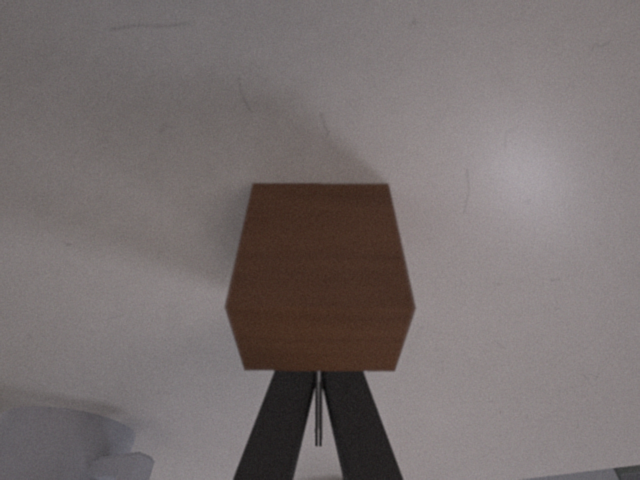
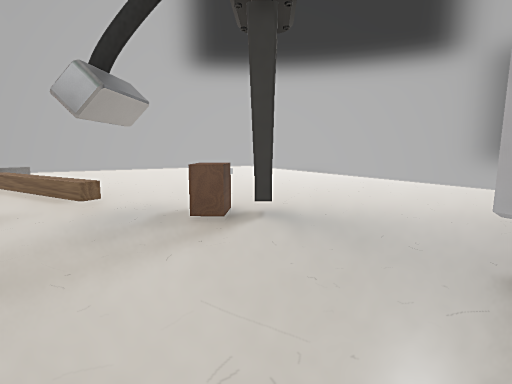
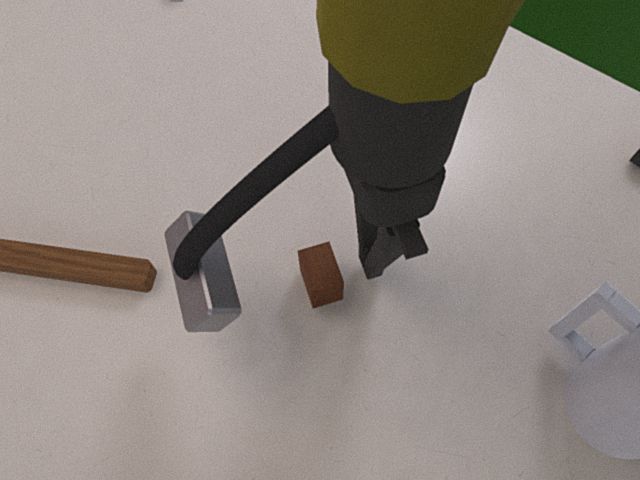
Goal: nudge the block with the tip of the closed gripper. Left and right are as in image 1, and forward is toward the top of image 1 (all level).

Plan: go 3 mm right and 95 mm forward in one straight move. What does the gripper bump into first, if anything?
The block
